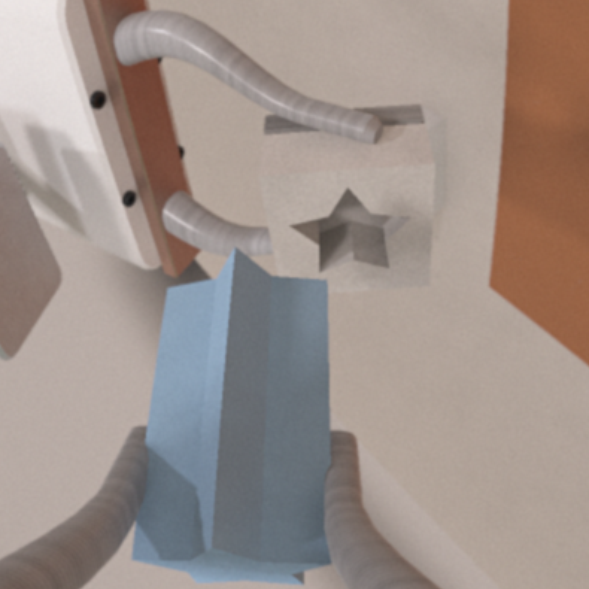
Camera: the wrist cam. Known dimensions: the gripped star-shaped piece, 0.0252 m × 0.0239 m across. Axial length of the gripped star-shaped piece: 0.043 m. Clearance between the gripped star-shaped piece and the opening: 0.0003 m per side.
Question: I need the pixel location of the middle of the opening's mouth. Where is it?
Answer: (351, 236)

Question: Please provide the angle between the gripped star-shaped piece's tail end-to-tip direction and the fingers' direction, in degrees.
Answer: 36°

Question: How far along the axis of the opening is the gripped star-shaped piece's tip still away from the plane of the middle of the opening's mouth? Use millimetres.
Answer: 34 mm

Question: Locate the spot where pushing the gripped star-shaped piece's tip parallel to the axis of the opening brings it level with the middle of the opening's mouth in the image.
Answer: (263, 168)

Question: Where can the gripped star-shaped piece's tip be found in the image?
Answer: (250, 299)

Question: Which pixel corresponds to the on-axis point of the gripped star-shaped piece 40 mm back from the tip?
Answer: (236, 550)

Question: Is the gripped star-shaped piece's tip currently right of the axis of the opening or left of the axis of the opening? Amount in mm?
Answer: left, 18 mm

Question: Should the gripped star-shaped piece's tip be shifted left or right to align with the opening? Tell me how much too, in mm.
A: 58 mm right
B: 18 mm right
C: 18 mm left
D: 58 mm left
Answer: B

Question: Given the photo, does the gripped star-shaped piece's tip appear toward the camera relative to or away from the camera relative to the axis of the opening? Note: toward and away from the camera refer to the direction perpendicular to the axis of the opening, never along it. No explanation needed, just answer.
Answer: toward

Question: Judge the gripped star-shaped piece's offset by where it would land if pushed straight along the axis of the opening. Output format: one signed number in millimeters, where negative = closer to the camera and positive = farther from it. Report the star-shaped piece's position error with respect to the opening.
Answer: -18

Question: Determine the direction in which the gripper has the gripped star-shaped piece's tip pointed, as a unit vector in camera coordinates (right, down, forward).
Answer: [0.00, -0.77, 0.64]

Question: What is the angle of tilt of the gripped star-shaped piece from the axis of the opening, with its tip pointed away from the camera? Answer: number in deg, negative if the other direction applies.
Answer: -5

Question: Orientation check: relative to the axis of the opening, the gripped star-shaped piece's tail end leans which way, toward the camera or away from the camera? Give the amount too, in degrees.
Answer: away, 5°

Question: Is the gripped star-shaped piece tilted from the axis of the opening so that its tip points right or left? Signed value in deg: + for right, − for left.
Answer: -1
